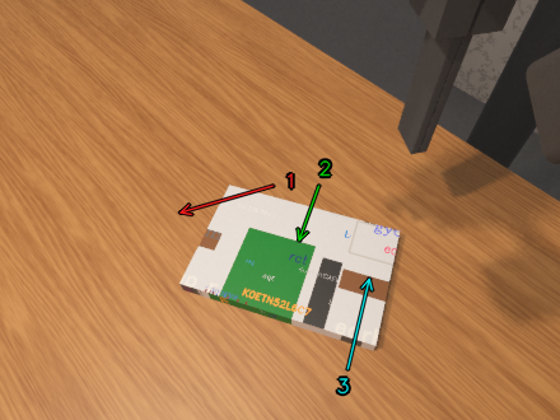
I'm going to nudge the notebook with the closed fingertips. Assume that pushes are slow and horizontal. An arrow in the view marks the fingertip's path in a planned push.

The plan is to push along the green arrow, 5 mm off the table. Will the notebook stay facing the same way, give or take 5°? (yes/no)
yes
